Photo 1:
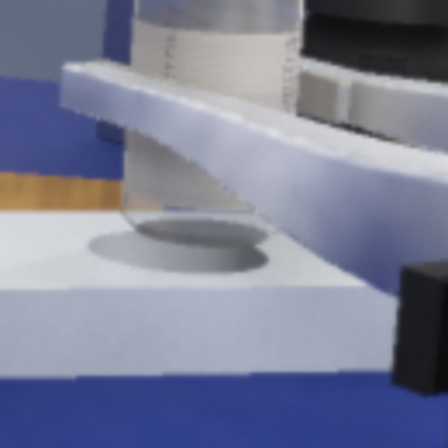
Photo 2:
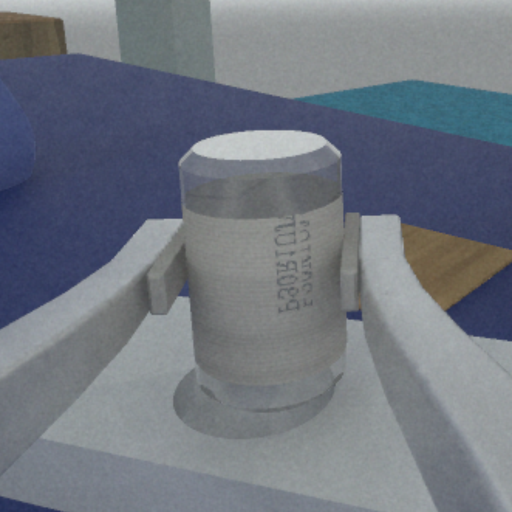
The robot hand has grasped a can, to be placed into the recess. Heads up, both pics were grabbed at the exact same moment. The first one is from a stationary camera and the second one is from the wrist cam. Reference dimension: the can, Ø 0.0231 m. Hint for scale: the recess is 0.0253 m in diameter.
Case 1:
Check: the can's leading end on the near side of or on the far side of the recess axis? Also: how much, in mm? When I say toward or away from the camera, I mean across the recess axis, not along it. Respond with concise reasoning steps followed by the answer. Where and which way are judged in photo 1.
Photo 1: lower end at (203,232), recess at (178,251)
Photo 2: lower end at (273,376), recess at (255,387)
Let g be the gap along the axis, d the offset away from photo 1's camera, and s the offset to the right in photo 1
s ≈ 3.3 mm
In photo 1 it looks 2.9 mm out along the axis: 0.97 g + 0.22 d = 2.9
In photo 2 it looks 2.8 mm across the axis (right is positive): 0.77 d + 0.64 s = 2.8
Solving: g = 2.8 mm, d = 0.9 mm
Final answer: Far side, 0.9 mm
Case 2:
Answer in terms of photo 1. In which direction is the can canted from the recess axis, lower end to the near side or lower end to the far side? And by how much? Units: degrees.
Near side, 1°
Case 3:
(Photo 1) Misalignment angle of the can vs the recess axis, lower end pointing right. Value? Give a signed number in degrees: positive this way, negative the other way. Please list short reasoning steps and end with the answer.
Lower end at (203,232)
30 mm back along its center line: (218,18)
If it were straight, that would be at (221,19)
The difference has a component of 3.2 px left
At about 7.31 px/mm, that's 3.2 / 7.31 = 0.4 mm
Its top leans asin(0.4 / 30) = 1° that way, so its lower end points right
Final answer: +1
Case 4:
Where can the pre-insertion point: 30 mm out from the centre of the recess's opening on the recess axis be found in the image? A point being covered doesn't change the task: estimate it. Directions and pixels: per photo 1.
(195,38)
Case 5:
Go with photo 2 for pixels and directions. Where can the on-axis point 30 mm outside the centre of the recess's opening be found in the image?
(244,207)
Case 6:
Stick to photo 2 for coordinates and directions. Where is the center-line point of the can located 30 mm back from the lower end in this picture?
(263,190)
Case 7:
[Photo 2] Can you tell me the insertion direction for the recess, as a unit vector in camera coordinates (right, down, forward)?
[0.01, 0.97, 0.24]
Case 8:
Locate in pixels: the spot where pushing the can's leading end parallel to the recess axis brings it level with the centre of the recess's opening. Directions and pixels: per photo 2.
(274,392)
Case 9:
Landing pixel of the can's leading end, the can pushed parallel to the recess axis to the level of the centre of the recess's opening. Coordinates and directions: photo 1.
(202,252)
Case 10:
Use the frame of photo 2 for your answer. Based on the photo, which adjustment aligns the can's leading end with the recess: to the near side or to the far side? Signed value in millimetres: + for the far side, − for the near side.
+1.9
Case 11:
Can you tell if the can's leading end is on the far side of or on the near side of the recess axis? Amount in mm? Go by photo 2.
Near side, 1.9 mm
